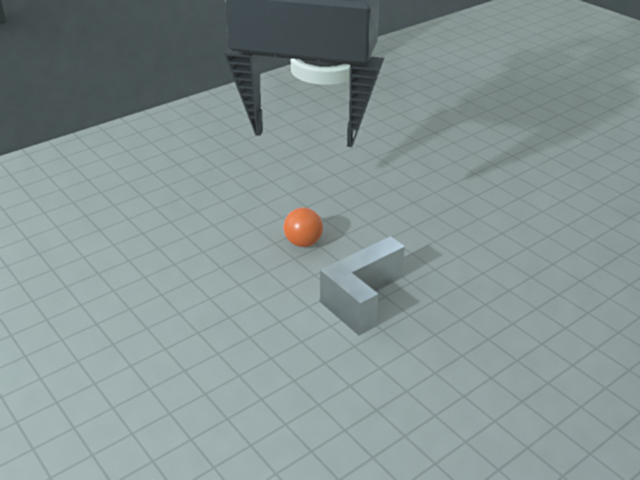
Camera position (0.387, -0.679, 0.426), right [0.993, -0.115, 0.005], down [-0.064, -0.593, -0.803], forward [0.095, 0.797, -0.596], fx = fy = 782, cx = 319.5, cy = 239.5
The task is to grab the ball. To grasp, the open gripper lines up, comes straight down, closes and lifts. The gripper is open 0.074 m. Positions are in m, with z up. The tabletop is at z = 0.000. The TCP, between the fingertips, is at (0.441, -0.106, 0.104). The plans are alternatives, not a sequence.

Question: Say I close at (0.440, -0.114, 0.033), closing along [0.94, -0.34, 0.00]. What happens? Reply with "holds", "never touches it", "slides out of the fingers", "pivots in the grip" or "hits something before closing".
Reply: slides out of the fingers

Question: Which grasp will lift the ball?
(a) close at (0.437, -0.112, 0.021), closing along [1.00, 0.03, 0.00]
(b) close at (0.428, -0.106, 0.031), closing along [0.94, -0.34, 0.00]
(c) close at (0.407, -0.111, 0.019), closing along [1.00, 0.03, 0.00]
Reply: (a)

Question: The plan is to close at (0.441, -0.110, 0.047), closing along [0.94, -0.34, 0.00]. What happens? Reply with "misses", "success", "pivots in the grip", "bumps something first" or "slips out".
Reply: misses

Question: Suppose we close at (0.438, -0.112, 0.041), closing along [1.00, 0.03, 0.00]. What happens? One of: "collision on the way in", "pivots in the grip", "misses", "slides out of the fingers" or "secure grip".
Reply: misses

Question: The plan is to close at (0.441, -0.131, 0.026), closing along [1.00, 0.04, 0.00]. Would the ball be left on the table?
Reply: Yes.

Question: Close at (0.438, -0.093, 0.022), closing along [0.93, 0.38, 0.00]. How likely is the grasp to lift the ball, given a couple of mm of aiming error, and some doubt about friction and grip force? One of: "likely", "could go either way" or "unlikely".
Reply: unlikely
